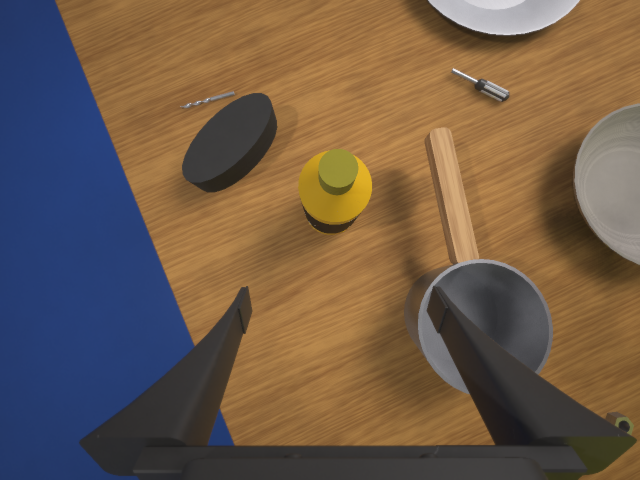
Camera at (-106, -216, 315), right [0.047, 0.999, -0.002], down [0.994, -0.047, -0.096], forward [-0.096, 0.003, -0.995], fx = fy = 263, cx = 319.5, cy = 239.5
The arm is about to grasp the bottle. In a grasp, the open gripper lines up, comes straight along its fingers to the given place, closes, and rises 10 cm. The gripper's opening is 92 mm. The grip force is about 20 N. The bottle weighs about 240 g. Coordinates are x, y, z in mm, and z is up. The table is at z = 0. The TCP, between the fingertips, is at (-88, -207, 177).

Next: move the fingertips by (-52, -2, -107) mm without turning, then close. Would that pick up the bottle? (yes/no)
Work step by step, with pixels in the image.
Open fingertips: (277, 228) and (375, 228)
Their height above the table: 70 mm
Way in: clear.
The fingers overlap it by 9 mm from their tips.
They meet a corner or a slope.
That's too steep for friction to hold.
Answer: no
